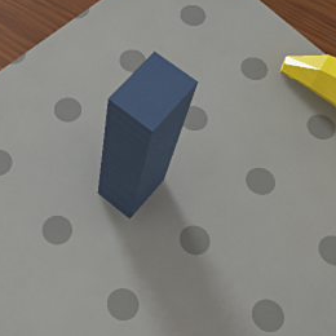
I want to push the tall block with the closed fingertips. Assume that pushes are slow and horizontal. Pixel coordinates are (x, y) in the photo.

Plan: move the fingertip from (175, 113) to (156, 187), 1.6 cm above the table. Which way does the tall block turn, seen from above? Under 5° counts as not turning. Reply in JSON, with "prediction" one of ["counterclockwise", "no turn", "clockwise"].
{"prediction": "clockwise"}
